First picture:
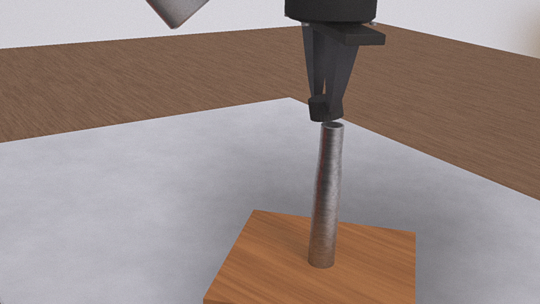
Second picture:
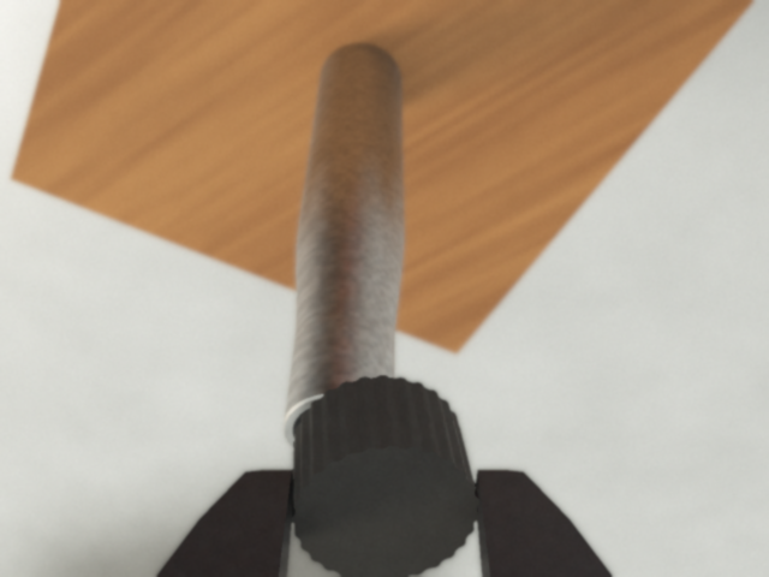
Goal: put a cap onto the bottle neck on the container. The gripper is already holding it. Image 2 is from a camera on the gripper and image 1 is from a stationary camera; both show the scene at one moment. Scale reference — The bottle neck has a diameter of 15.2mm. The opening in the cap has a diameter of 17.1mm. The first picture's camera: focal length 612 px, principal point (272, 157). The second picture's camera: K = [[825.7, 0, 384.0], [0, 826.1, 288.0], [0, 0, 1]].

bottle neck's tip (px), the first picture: (332, 124)
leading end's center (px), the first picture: (327, 117)
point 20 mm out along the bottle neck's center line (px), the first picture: (335, 94)
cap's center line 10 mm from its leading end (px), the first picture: (325, 102)
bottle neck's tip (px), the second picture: (338, 432)
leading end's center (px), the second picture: (377, 443)
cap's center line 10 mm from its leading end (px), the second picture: (384, 499)
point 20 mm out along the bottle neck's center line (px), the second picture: (330, 568)
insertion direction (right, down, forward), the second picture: [0.01, -0.65, 0.76]
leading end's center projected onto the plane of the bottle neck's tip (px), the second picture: (378, 422)
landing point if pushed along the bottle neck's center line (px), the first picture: (326, 122)

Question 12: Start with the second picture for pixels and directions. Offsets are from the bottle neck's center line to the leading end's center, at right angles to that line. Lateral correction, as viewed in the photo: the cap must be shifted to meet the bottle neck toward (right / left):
Left

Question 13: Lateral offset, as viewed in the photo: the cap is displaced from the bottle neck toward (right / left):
Right

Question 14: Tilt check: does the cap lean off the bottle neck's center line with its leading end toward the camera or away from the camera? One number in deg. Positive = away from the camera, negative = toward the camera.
+10

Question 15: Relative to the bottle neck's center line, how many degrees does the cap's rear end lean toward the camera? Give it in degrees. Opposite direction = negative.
+10

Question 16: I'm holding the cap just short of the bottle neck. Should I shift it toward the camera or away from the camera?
I should shift it away from the camera.

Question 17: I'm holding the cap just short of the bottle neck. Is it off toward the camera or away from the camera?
It's off toward the camera.

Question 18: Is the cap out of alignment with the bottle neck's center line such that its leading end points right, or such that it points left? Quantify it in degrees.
5° left

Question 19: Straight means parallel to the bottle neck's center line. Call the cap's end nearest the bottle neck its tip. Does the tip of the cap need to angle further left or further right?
Further right
